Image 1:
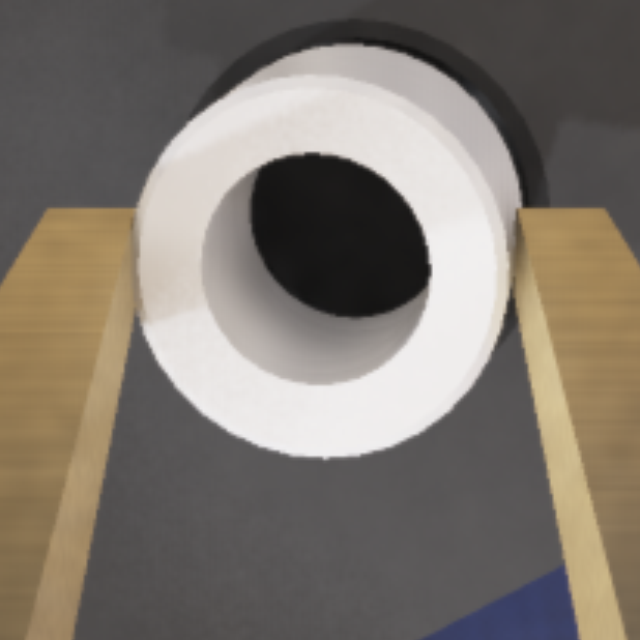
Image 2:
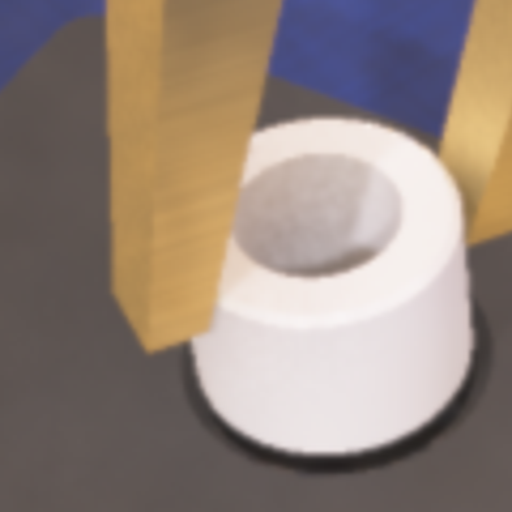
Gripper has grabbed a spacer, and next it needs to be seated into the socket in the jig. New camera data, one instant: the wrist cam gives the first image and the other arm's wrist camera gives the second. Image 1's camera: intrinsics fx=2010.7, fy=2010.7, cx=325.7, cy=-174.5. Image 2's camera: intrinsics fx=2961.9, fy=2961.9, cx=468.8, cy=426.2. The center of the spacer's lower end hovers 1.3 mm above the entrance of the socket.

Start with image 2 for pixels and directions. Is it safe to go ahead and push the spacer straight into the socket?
Yes. It's lined up and straight, so guide it straight in.
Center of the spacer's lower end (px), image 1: x=351, y=214
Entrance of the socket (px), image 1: x=356, y=211
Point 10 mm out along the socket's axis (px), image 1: x=338, y=242
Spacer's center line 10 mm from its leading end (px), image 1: x=331, y=244
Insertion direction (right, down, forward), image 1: [0.14, -0.02, 0.99]
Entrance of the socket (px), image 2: x=337, y=355
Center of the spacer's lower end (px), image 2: x=333, y=346
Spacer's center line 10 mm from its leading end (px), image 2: x=324, y=271
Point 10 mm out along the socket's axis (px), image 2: x=329, y=280
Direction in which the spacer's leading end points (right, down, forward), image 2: [0.05, 0.64, 0.76]
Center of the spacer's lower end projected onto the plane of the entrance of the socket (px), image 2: x=334, y=356
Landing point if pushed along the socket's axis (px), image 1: x=353, y=211

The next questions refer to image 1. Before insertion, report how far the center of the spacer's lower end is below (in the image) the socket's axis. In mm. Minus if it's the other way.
0.0
